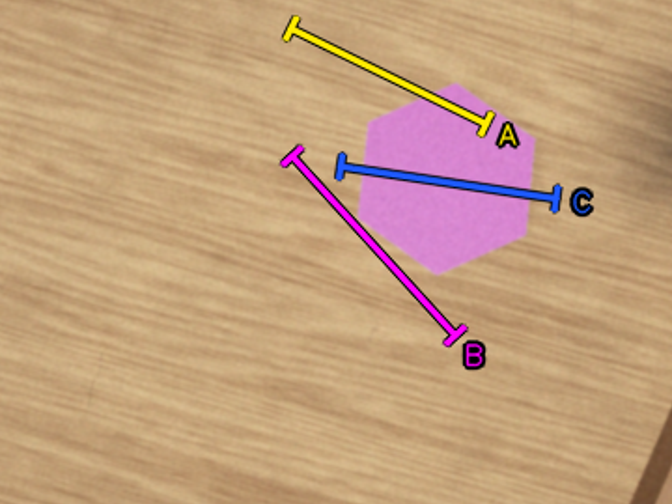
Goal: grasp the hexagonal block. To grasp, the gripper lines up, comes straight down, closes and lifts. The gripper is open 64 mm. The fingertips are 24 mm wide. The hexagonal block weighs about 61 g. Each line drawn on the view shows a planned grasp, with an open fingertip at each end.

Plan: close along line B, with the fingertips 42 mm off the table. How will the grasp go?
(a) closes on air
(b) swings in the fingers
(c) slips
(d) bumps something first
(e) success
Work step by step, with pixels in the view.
Open fingertips: (292, 156) and (455, 335)
Way in: clear.
Between the pads: nothing. They close 3 mm short of it.
Answer: a
